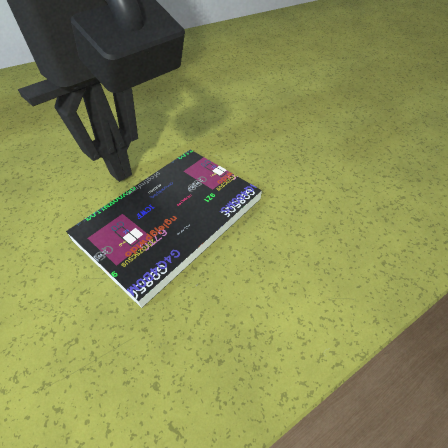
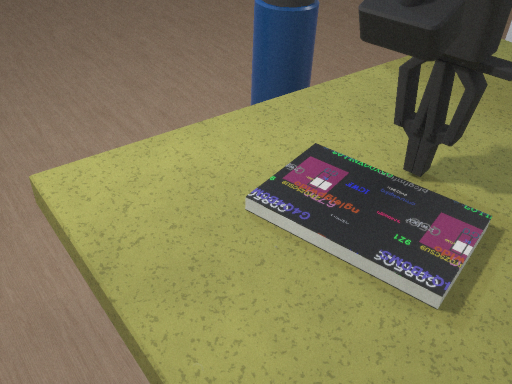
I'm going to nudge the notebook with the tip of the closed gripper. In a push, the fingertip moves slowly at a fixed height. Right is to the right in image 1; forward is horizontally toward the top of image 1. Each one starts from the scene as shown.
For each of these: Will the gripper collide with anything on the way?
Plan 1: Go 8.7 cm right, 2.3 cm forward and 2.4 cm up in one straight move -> No
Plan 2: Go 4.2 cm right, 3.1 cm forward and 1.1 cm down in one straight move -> Yes
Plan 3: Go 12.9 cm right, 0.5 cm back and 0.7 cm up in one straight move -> Yes
